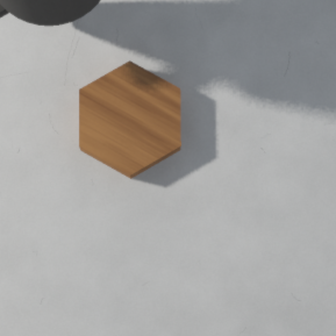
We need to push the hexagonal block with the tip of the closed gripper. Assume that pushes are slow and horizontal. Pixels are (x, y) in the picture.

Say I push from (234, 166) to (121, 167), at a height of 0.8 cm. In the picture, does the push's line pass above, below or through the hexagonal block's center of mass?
Below it

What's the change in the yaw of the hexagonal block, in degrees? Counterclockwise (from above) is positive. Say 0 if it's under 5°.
-18
